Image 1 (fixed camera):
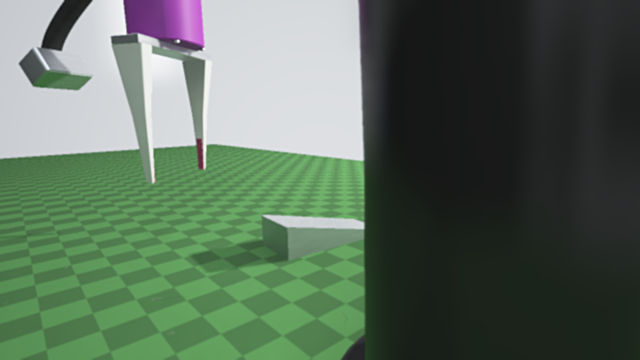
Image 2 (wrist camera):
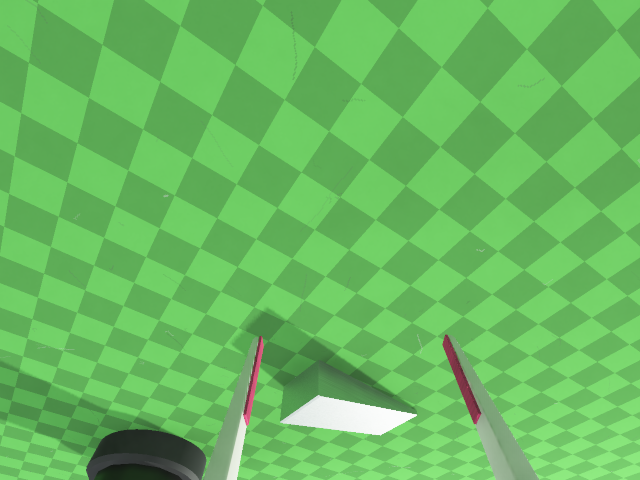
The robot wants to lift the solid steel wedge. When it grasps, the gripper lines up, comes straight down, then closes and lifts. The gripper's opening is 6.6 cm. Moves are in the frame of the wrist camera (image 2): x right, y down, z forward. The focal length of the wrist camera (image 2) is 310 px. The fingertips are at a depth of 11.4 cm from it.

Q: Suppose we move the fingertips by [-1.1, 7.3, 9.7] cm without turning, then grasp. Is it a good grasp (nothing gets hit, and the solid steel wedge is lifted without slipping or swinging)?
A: No

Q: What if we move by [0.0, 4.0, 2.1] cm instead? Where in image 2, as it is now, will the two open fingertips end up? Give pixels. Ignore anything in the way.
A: [271, 415] and [424, 415]

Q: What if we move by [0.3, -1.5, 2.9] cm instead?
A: [280, 288] and [424, 287]

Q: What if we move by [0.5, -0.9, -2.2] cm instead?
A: [266, 335] and [490, 333]

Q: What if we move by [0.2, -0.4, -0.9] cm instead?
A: [263, 337] and [459, 335]

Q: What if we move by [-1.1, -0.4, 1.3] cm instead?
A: [242, 321] and [404, 320]

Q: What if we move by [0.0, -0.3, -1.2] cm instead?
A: [256, 344] and [458, 342]

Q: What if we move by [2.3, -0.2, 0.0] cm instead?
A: [324, 335] and [505, 334]

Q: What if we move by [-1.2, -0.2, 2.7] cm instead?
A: [246, 316] and [392, 315]
